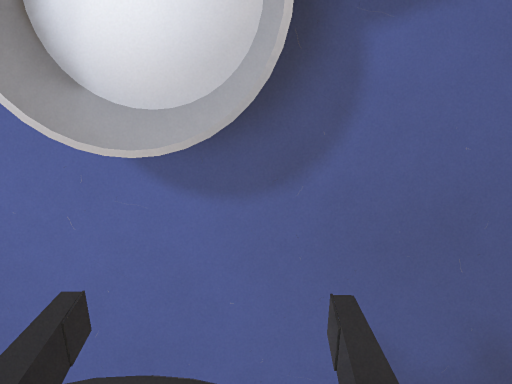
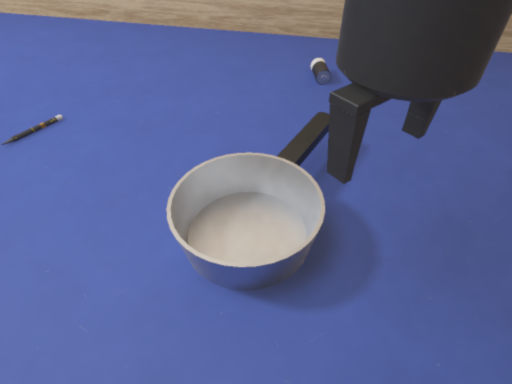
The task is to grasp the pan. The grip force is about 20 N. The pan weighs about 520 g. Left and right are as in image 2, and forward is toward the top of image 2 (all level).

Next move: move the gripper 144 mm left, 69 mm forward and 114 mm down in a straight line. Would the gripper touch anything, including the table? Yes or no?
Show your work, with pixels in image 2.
Path of the gripper's tip: [378, 153] to [194, 202]
Height above the table: 136 mm to 22 mm
After 162 mm, a finger hits the pan at [174, 210].
Answer: Yes
